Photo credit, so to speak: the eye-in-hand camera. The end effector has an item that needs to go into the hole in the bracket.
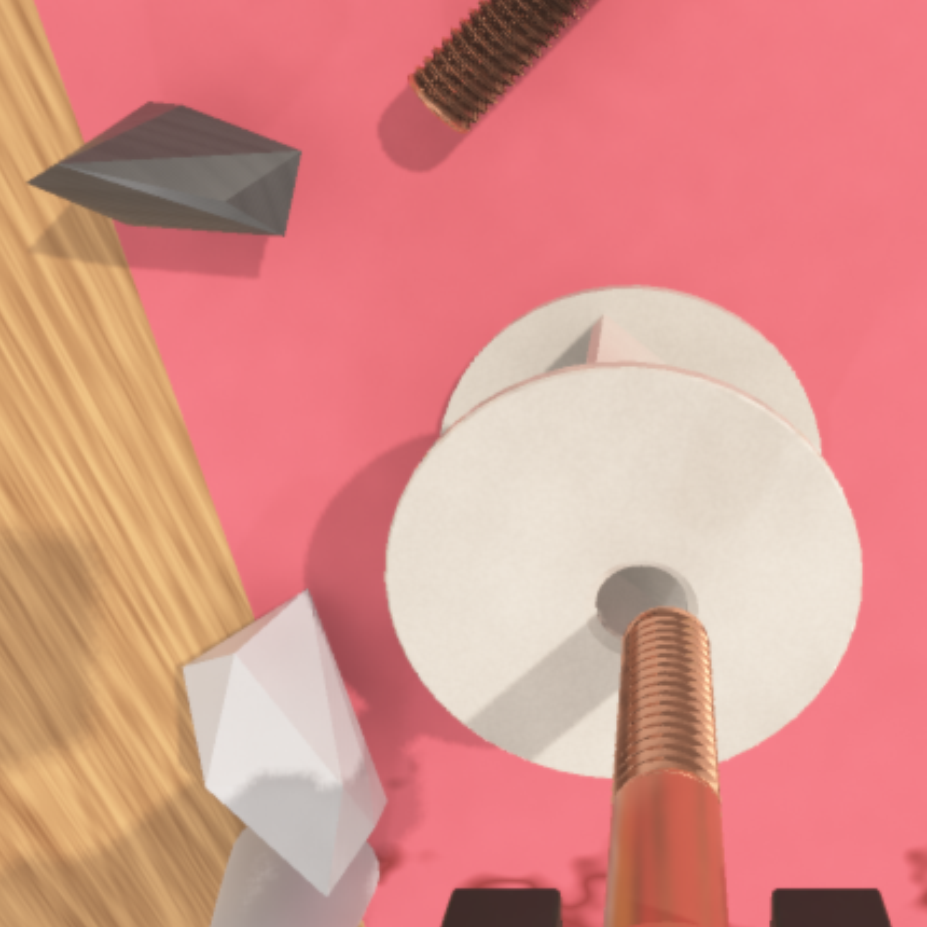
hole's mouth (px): [641, 610]
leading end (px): [666, 642]
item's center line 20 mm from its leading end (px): [666, 736]
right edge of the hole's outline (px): [687, 610]
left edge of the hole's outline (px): [594, 610]
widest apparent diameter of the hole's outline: 93 px
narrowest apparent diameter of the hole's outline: 79 px
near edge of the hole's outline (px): [641, 570]
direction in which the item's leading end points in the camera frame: [0.00, -0.34, 0.94]
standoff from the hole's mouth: 9.9 mm
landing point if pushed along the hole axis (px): [665, 602]
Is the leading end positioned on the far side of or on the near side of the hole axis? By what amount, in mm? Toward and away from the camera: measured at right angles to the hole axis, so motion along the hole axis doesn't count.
1.4 mm to the near side
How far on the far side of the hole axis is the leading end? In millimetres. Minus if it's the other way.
-1.4
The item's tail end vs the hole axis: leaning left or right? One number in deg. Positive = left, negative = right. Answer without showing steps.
1
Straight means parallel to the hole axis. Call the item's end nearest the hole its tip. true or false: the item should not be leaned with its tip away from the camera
true
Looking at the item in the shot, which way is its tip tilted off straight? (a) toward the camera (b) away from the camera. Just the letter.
b
